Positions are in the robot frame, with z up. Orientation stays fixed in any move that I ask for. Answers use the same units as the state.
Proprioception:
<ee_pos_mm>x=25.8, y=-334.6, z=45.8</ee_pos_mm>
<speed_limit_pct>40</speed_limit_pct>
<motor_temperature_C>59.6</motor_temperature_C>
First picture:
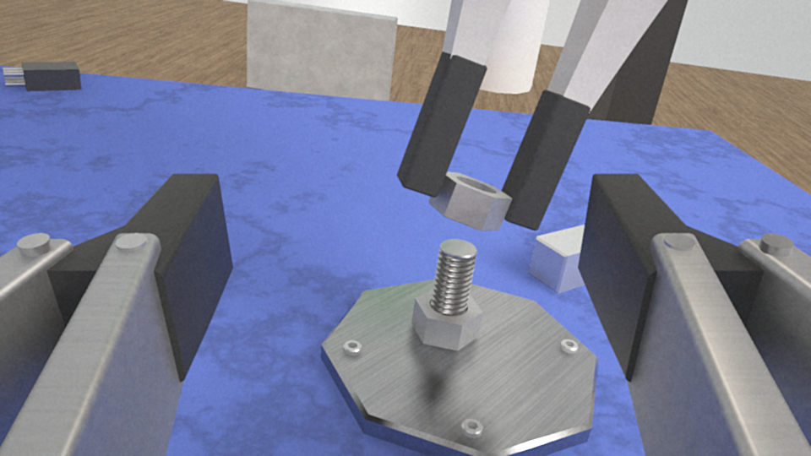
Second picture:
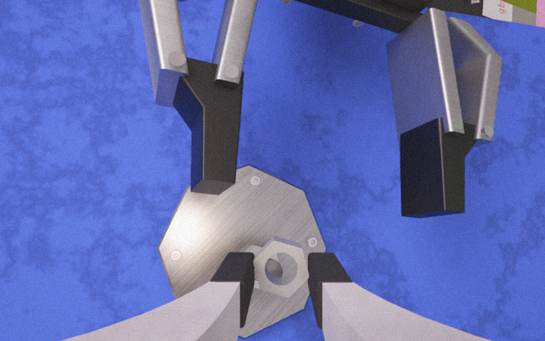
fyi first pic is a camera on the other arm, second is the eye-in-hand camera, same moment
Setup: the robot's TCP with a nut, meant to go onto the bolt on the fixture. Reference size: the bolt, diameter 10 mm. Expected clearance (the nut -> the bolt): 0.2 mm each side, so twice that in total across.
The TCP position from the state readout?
x=25.8, y=-334.6, z=45.8
